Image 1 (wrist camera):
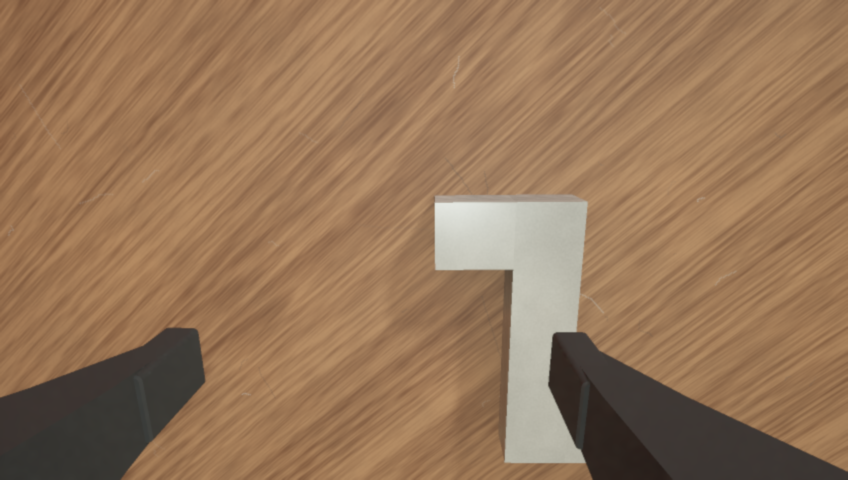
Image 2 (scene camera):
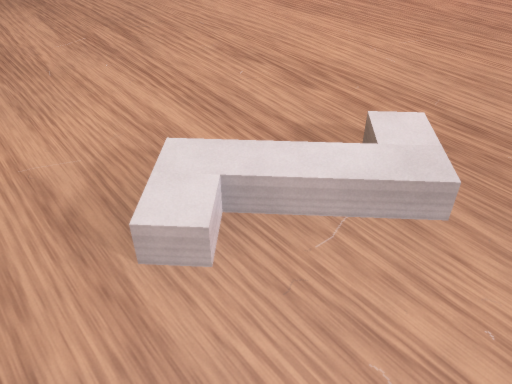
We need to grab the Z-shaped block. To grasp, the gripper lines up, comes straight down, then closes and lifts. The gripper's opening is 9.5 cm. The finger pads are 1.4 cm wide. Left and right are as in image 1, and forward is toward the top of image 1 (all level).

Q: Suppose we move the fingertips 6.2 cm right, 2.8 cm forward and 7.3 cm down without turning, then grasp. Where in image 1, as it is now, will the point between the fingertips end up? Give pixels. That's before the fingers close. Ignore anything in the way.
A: [542, 208]

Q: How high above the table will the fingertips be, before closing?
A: 1.3 cm

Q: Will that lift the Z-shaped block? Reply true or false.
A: true

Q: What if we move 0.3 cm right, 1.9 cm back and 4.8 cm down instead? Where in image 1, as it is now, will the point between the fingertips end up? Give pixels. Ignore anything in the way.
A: [399, 337]

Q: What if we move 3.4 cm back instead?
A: [378, 461]

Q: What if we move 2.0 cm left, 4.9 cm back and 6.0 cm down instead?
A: [351, 387]

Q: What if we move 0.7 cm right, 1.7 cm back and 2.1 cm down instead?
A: [404, 371]
